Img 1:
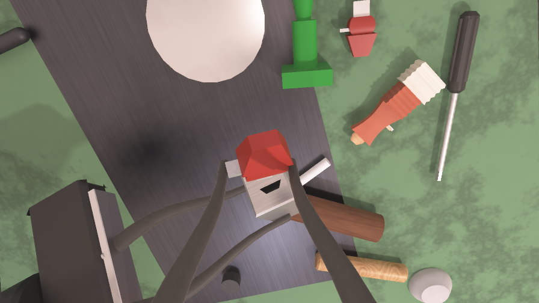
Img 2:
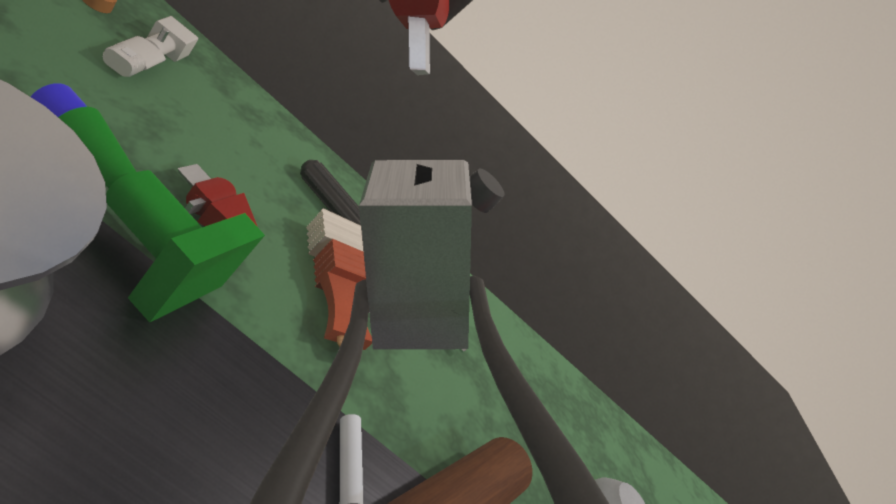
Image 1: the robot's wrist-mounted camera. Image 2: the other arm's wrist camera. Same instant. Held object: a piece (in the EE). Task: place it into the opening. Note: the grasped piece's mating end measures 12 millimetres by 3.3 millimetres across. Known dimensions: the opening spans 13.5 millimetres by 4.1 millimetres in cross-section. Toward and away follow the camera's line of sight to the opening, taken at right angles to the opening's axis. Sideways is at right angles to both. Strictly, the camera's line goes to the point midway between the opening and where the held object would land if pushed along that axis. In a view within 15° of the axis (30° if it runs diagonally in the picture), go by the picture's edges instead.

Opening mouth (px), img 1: (271, 187)
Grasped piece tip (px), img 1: (263, 175)
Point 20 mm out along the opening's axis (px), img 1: (259, 181)
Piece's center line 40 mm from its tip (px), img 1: (264, 140)
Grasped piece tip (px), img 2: (420, 72)
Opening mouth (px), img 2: (423, 174)
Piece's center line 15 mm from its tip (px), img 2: (419, 3)
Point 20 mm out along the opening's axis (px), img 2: (421, 93)
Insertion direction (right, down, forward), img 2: [0.00, 0.85, 0.53]
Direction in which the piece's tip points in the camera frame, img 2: [0.01, 0.98, 0.19]
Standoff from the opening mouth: 24 mm
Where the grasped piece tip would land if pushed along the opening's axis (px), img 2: (423, 167)
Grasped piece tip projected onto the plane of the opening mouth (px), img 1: (277, 184)
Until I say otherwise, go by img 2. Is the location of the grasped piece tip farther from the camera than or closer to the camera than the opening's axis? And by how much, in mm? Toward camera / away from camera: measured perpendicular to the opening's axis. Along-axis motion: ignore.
Farther, 4 mm
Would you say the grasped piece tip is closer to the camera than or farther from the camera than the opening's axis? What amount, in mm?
Farther, 4 mm
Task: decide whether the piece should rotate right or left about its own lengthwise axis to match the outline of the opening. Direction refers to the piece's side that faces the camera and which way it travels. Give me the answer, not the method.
Right
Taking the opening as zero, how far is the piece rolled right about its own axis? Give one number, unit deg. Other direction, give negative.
-5
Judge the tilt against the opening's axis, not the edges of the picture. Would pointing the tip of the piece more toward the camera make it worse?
Yes
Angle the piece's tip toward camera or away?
away
